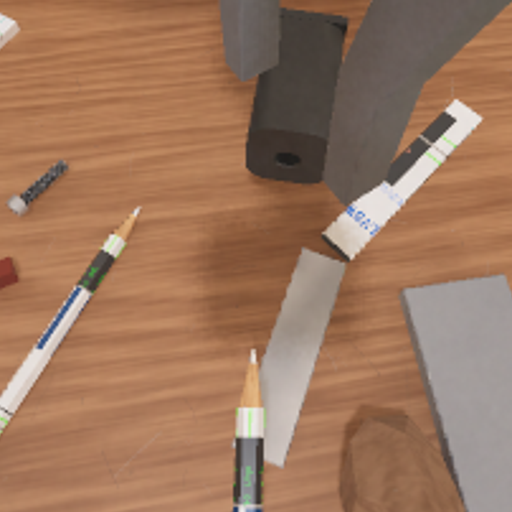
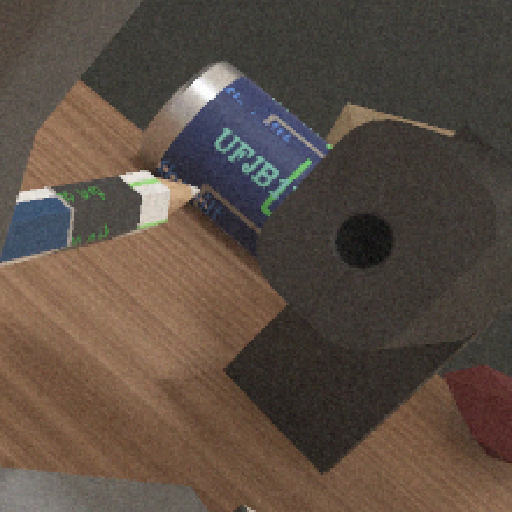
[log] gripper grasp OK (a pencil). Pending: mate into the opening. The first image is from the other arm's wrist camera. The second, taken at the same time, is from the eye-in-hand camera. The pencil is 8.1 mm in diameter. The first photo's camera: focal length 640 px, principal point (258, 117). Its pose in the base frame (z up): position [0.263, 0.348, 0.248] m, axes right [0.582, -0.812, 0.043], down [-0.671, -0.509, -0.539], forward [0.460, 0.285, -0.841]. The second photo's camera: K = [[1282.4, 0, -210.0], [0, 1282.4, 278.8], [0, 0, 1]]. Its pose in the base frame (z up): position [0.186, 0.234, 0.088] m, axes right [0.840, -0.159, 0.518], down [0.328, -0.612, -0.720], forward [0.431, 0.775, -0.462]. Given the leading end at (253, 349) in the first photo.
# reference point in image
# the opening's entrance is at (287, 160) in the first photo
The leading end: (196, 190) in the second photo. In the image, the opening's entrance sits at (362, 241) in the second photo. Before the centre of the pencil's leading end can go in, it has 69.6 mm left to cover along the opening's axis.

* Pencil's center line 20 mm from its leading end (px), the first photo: (250, 421)
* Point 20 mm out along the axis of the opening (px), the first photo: (280, 209)
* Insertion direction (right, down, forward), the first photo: [0.14, -0.83, 0.54]
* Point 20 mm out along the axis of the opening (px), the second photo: (321, 237)
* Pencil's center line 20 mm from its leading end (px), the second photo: (129, 204)
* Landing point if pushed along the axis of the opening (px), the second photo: (368, 214)
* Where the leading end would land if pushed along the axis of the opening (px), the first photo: (281, 153)
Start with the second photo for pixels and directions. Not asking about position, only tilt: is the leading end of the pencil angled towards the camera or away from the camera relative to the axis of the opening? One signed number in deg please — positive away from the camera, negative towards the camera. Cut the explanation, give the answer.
2
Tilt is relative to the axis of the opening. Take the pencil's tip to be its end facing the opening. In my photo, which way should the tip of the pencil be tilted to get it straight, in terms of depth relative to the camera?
Toward the camera
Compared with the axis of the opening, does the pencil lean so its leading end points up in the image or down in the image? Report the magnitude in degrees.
8 degrees up
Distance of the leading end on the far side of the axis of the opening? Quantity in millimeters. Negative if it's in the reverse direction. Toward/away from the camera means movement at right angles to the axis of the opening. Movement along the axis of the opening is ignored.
-0.3
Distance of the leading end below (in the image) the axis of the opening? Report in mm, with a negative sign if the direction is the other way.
-4.9
